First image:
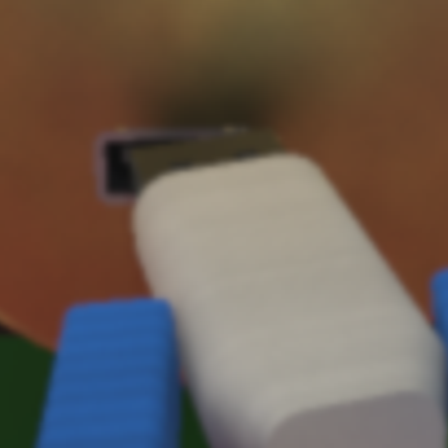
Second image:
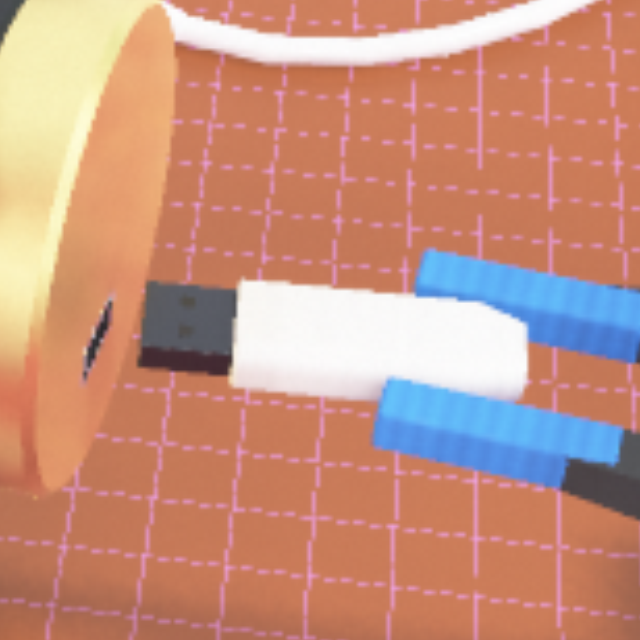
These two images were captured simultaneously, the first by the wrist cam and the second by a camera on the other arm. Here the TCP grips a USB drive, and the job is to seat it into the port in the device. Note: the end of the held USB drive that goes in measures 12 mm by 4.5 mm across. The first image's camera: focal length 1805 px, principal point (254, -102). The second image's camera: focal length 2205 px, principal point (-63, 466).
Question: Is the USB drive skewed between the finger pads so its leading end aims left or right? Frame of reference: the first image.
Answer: left
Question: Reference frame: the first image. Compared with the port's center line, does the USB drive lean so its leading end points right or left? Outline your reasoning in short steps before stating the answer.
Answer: Leading end at (203, 163)
30 mm back along its center line: (283, 312)
If it were straight, that would be at (197, 310)
The difference has a component of 86.1 px right
At about 14.79 px/mm, that's 86.1 / 14.79 = 5.8 mm
Its tail end leans asin(5.8 / 30) = 11° that way, so its leading end points left
Final answer: left
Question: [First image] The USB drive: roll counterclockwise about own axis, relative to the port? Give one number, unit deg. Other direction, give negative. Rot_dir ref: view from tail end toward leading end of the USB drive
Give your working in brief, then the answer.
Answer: Across its leading end, its midline runs from (133, 174) to (273, 151)
Matched to the port, that would run from (132, 169) to (273, 156)
So it's rolled about 5° counterclockwise
Final answer: 5
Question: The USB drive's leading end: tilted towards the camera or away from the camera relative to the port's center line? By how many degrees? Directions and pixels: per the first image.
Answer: 0 degrees
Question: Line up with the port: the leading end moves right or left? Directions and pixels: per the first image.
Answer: left
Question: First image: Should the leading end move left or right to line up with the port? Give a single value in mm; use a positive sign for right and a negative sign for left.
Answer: -2.2
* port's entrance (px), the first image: (177, 166)
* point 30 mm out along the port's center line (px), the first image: (165, 308)
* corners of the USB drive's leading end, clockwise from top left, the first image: (130, 149), (271, 126), (275, 176), (136, 200)
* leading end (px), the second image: (141, 323)
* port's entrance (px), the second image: (97, 338)
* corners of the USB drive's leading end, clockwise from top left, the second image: (146, 279), (144, 303), (136, 368), (139, 345)
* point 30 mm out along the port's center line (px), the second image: (322, 388)
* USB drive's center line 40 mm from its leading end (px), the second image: (451, 354)
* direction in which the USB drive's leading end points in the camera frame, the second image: [-0.99, -0.11, 0.09]
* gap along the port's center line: 5.2 mm
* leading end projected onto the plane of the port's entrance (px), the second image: (103, 315)
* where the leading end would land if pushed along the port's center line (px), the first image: (204, 142)
